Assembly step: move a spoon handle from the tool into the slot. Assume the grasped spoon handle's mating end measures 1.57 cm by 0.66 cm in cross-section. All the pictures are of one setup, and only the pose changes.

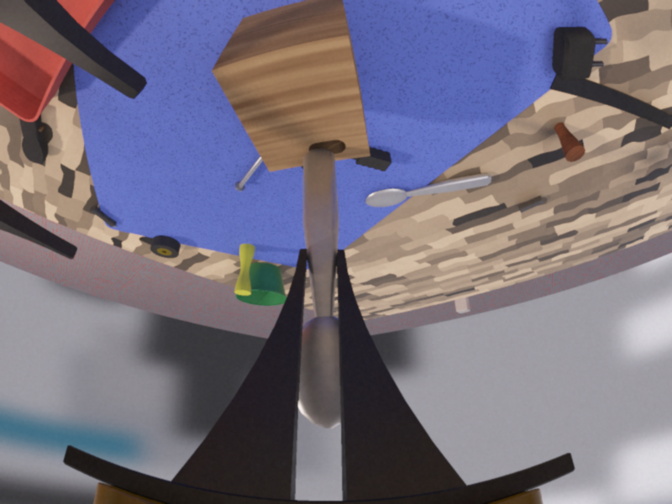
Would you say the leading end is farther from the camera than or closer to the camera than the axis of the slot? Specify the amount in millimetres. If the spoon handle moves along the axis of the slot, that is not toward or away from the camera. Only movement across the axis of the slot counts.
2.0 mm farther

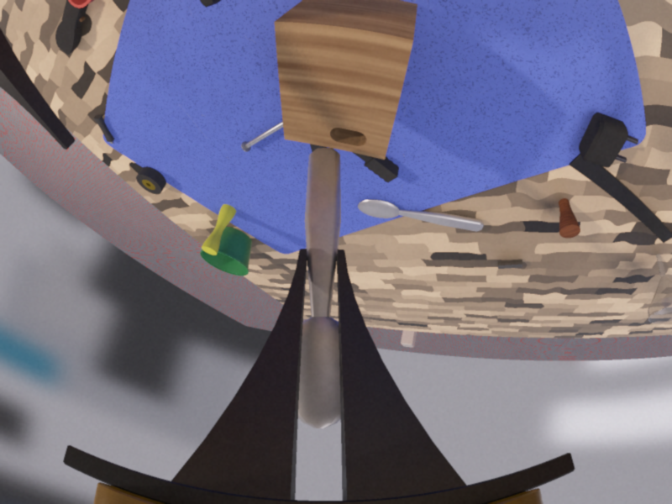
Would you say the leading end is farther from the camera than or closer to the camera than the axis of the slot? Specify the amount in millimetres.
7.0 mm farther
